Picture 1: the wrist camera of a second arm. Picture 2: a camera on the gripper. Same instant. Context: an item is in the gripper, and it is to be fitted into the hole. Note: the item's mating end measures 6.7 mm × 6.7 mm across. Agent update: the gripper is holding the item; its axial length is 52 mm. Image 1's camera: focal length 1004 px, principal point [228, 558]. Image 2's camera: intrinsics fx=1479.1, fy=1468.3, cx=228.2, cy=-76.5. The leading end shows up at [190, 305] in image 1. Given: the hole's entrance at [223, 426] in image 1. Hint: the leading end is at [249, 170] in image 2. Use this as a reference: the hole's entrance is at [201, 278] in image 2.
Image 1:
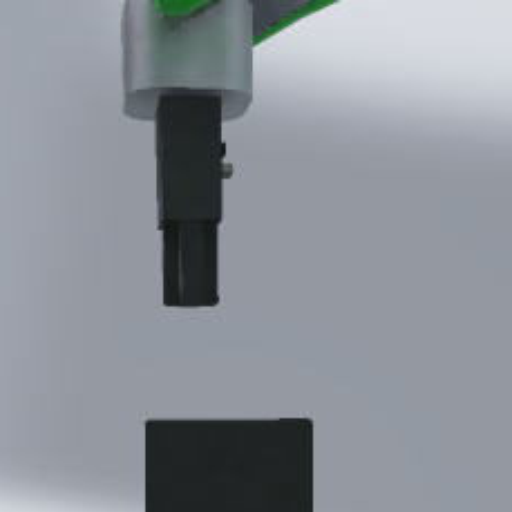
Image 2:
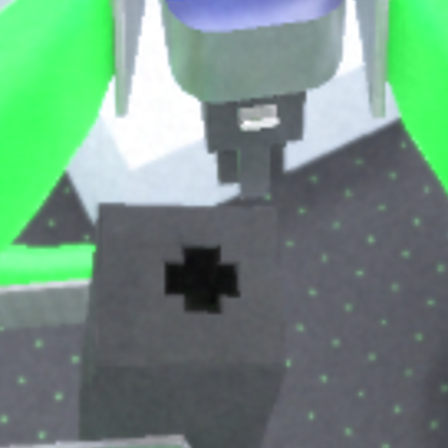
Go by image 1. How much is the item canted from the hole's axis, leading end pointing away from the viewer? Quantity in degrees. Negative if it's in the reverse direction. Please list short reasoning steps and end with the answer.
Leading end at [190, 305]
30 mm back along its center line: [185, 51]
If it were straight, that would be at [188, 63]
The difference has a component of 13.9 px toward the viewer
At about 3.66 px/mm, that's 13.9 / 3.66 = 3.8 mm
Its tail end leans asin(3.8 / 30) = 7° that way, so its leading end points away from the viewer
Answer: 7
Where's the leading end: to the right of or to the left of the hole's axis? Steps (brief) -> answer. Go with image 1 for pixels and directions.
Leading end at [190, 305], hole at [223, 426]
Gap along the axis ≈ 15.6 mm
Pushed straight in, it lands at [191, 429]
Its miss has a component of 32.1 px to the left
Scale that way ≈ 7.95 px/mm
Offset = 32.1 / 7.95 = 4.0 mm
Answer: Left
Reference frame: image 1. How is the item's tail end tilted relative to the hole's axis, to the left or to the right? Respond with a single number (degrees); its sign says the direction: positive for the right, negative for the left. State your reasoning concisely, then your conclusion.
Leading end at [190, 305]
30 mm back along its center line: [185, 51]
If it were straight, that would be at [188, 63]
The difference has a component of 2.5 px to the left
At about 8.11 px/mm, that's 2.5 / 8.11 = 0.3 mm
Its tail end leans asin(0.3 / 30) = 1° that way, so its leading end points to the right
Answer: -1
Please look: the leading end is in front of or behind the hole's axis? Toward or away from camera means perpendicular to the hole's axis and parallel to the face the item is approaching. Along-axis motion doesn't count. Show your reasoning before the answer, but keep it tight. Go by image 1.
Image 1: leading end at [190, 305], hole at [223, 426]
Image 2: leading end at [249, 170], hole at [201, 278]
Let g be the gap along the axis, d the offset away from image 1's camera, and s the offset to the right in image 1
s ≈ -4.0 mm
In image 1 it looks 15.3 mm out along the axis: 1.0 g - 0.08 d = 15.3
In image 2 it looks 2.4 mm across the axis (right is positive): 0.98 d + 0.22 s = 2.4
Solving: g = 15.6 mm, d = 3.3 mm
Answer: Behind
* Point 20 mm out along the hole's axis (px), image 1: [222, 263]
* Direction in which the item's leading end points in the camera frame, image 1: [0.01, 0.98, 0.17]
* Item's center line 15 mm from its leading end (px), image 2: [249, 84]
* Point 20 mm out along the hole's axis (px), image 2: [223, 181]
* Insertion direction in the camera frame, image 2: [-0.12, 0.66, 0.75]
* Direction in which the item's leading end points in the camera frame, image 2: [0.01, 0.66, 0.75]
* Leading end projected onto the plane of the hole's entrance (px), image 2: [231, 245]
